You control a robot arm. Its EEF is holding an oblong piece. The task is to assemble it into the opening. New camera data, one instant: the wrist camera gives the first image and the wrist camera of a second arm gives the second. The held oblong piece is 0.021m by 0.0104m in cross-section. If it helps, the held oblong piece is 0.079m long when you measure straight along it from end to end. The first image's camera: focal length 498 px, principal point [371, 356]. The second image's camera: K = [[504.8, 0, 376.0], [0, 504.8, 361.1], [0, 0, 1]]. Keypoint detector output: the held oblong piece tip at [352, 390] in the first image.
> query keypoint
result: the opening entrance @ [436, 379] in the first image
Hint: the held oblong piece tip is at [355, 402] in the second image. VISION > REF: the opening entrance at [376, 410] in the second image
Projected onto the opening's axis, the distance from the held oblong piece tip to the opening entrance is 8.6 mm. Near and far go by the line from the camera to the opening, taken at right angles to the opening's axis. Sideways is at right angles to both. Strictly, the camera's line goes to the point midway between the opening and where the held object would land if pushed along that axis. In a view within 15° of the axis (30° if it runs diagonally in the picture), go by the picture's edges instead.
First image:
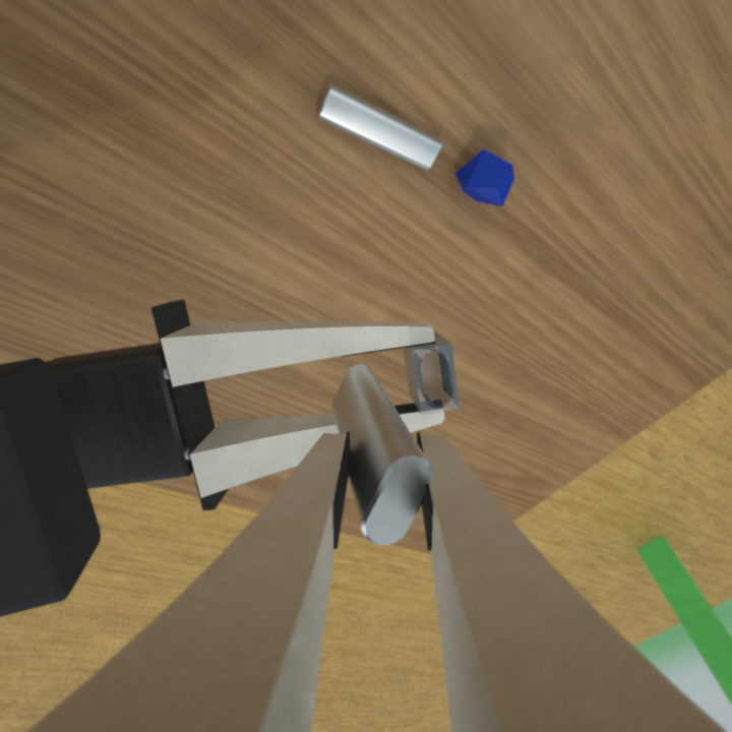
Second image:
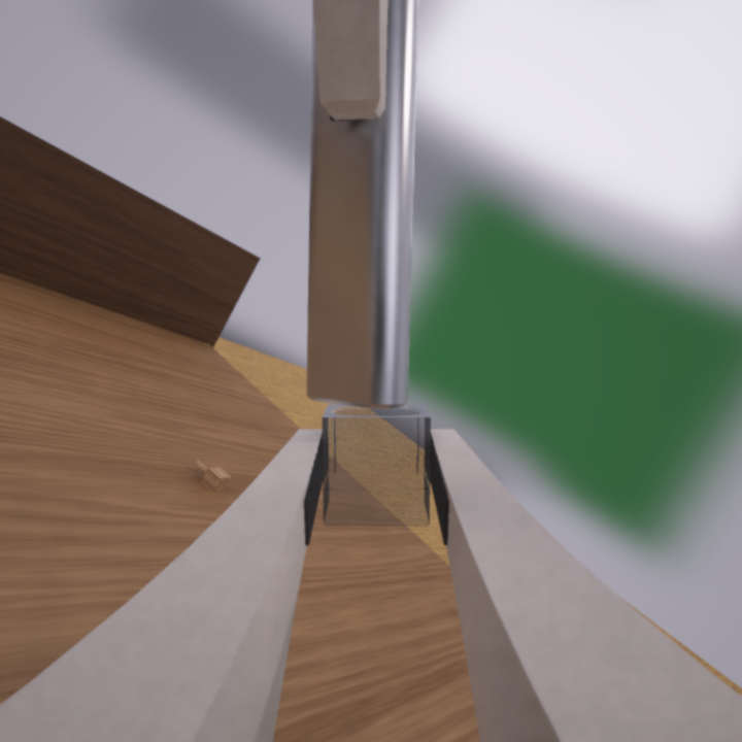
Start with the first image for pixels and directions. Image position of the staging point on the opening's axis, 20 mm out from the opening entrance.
[449, 394]

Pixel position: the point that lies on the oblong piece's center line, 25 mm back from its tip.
[362, 414]

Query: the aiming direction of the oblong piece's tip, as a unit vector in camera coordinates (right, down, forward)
[-0.15, -0.22, 0.96]

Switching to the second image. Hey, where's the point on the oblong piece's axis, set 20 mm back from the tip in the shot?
[357, 293]

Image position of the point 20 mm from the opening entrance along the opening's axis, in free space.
[376, 330]

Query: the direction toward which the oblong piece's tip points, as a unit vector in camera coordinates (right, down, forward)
[-0.02, 1.00, 0.06]

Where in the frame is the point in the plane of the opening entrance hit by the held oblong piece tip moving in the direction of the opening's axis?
[355, 446]

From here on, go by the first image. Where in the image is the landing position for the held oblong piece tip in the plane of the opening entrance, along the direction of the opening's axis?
[351, 384]

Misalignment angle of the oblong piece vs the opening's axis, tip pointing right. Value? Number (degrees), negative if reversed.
-3

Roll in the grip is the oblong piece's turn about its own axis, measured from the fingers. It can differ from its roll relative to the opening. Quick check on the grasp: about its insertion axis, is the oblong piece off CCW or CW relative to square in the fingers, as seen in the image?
CW

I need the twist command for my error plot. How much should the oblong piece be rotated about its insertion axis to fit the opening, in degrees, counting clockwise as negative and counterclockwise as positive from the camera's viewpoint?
35°

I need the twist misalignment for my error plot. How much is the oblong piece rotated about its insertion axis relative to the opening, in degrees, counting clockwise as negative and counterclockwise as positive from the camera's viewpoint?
-35°

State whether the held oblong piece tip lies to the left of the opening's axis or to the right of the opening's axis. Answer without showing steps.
Left

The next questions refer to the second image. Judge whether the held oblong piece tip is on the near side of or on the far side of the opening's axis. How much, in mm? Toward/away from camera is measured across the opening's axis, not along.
31.9 mm to the near side

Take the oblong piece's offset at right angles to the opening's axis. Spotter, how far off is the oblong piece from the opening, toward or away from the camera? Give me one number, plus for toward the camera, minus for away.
+31.9 mm
